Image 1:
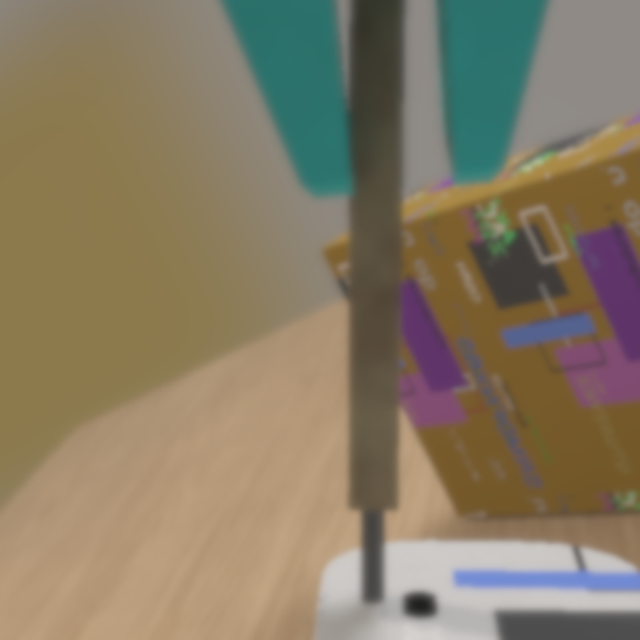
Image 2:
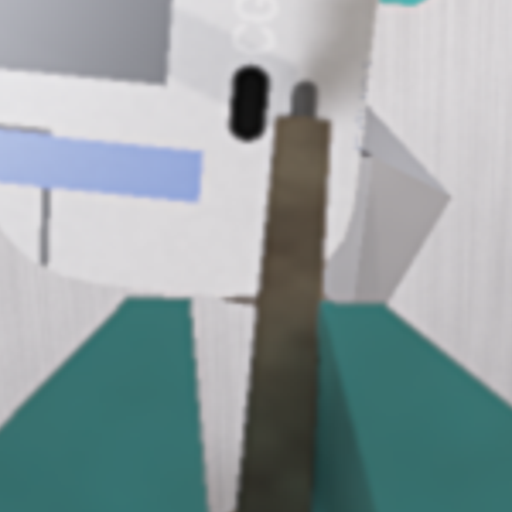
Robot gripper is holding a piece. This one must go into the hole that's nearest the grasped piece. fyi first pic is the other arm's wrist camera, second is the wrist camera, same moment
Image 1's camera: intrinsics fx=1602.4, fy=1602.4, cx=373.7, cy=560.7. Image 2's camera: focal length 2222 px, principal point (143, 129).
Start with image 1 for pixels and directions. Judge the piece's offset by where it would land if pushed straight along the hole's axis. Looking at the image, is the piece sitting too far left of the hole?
Yes
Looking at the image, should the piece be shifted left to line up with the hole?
No
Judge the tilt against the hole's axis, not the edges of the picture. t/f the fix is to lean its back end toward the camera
false
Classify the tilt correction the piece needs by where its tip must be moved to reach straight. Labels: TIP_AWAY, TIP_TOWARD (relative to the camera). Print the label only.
TIP_TOWARD
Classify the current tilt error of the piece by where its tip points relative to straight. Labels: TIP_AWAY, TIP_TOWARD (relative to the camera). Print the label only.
TIP_AWAY
